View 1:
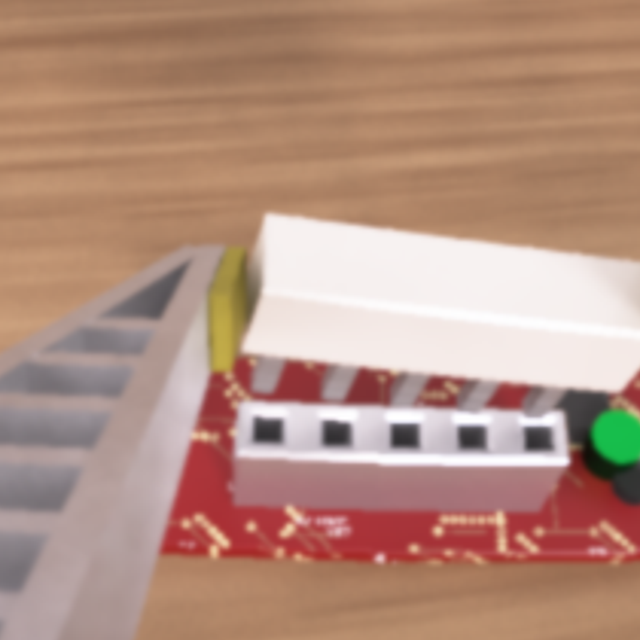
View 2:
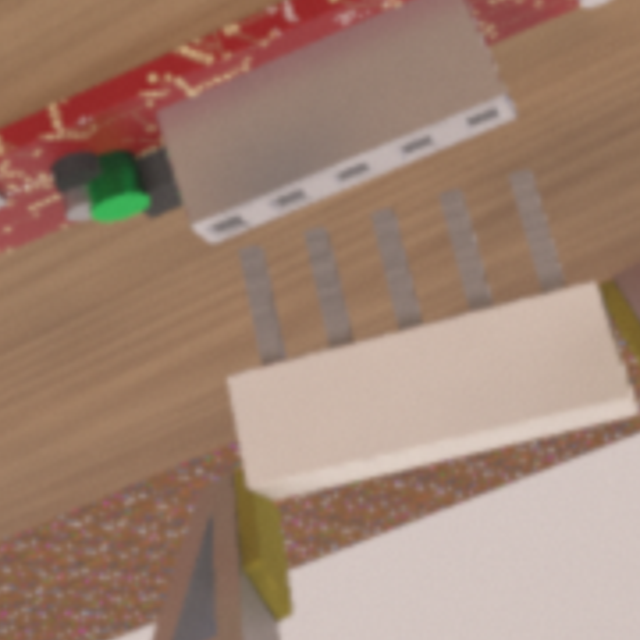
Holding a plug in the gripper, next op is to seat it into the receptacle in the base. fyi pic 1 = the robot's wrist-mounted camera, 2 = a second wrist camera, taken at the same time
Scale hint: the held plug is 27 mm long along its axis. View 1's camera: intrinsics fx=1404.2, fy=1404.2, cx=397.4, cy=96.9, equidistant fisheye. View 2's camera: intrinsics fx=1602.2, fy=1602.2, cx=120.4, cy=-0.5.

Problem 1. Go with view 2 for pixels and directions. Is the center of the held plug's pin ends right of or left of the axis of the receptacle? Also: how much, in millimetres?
1.6 mm right
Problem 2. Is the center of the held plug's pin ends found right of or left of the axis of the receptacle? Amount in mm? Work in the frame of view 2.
1.6 mm right
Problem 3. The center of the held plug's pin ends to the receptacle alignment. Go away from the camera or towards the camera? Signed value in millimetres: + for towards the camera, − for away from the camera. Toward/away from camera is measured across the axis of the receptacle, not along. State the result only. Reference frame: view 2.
+1.8
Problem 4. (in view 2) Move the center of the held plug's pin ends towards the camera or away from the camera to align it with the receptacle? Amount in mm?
1.8 mm towards
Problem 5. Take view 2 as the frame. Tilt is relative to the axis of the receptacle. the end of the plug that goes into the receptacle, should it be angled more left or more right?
left
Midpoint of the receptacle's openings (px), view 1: (406, 432)
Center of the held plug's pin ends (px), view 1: (400, 398)
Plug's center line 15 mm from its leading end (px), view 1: (436, 336)
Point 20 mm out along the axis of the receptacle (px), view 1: (434, 352)
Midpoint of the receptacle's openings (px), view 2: (353, 174)
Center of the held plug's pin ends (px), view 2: (382, 212)
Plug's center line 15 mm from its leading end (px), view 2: (414, 340)
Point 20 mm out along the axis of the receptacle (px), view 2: (413, 336)
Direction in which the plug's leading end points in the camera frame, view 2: [-0.15, -0.87, 0.47]
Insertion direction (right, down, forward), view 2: [-0.25, -0.83, 0.50]
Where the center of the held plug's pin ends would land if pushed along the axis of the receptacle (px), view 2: (368, 174)
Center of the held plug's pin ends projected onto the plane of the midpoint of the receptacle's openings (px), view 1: (394, 416)
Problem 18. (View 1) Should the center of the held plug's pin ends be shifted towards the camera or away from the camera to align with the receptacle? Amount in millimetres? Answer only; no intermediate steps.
1.5 mm towards
